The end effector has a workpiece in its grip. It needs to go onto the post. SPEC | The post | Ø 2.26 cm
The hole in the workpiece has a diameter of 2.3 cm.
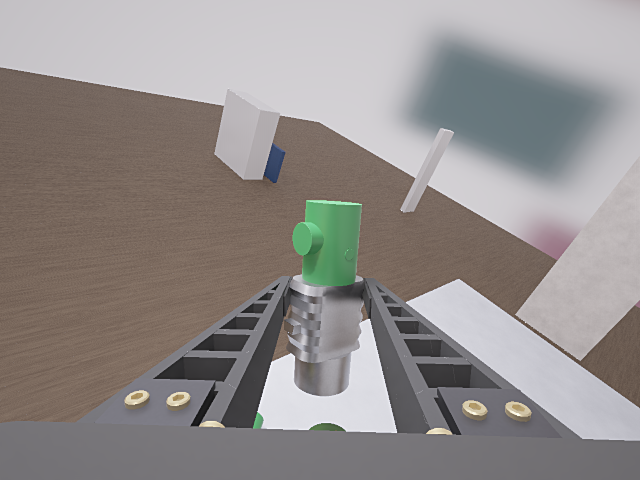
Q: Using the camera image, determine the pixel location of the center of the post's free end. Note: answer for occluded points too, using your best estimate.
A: (327, 437)
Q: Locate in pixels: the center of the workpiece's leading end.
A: (321, 380)
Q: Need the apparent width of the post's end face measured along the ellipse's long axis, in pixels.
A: 44
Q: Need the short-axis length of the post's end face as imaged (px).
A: 32
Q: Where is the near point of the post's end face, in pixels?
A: (326, 455)
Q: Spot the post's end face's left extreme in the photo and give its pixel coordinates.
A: (304, 437)
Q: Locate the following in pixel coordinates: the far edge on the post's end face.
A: (327, 422)
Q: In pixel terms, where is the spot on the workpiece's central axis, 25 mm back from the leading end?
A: (324, 333)
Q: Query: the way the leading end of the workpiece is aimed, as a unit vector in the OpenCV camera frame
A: [-0.07, 0.99, 0.16]
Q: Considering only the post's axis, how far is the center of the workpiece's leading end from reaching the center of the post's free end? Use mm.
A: 29.6 mm
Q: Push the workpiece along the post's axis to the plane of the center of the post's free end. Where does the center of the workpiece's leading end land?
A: (320, 432)
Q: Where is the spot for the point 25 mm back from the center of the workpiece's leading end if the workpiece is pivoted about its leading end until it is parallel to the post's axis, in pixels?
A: (322, 333)
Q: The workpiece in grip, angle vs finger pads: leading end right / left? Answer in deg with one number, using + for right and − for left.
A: -2.9
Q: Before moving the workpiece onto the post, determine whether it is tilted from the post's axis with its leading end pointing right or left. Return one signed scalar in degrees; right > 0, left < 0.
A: -2.9
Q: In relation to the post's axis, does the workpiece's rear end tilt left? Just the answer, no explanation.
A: no
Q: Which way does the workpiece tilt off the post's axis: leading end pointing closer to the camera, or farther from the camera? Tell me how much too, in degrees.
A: 1.3 degrees closer
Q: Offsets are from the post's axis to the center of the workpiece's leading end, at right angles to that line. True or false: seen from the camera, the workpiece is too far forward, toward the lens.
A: False
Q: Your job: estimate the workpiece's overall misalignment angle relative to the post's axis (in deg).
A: 3.2
